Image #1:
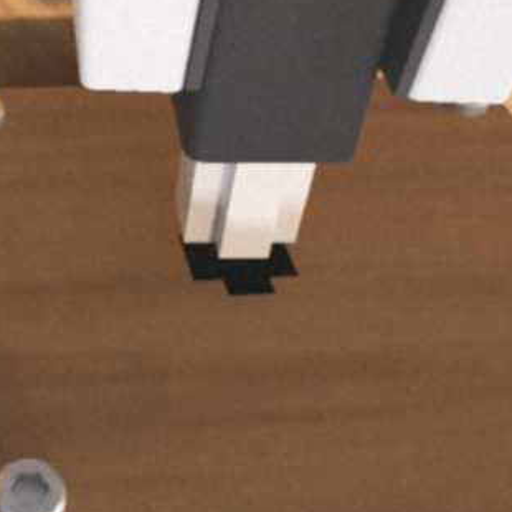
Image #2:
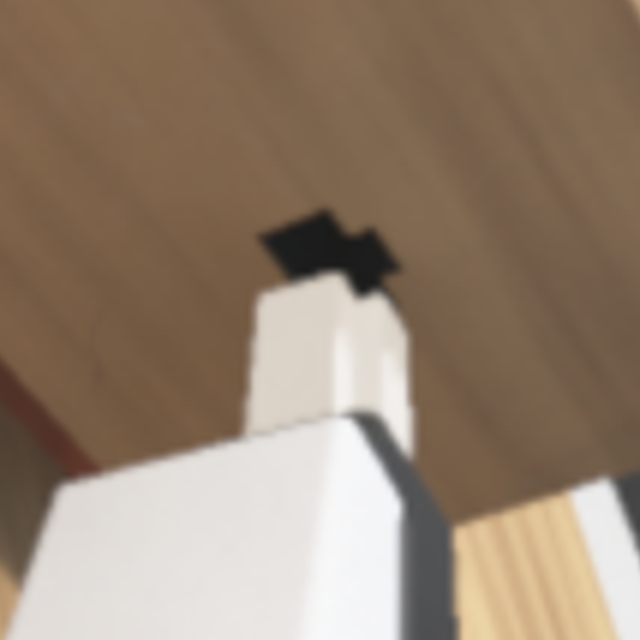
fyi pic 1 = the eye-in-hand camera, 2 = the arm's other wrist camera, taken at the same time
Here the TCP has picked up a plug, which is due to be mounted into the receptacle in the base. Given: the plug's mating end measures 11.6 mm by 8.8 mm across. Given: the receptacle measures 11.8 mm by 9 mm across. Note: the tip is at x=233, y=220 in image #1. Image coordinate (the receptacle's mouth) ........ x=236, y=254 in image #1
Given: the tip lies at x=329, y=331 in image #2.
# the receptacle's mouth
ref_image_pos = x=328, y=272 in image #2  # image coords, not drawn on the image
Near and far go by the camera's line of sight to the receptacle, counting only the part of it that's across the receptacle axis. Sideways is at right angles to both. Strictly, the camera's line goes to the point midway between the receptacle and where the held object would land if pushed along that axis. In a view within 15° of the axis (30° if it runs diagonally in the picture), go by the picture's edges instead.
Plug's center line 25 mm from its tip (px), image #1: x=271, y=34
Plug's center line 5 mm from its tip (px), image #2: x=327, y=381
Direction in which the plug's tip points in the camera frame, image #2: [0.05, -0.56, 0.83]
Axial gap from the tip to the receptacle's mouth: 5.3 mm
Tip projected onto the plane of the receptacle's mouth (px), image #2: x=333, y=284
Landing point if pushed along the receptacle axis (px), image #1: x=224, y=252
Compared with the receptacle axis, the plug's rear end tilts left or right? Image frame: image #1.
Left
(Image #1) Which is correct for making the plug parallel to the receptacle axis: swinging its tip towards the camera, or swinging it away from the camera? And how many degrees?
Towards, 1.2°
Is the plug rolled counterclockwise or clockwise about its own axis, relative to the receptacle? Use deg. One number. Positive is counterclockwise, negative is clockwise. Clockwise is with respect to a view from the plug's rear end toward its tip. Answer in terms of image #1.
-5.9
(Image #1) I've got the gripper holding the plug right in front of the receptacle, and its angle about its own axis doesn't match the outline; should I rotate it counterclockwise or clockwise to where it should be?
Rotate it 5.9° counterclockwise.
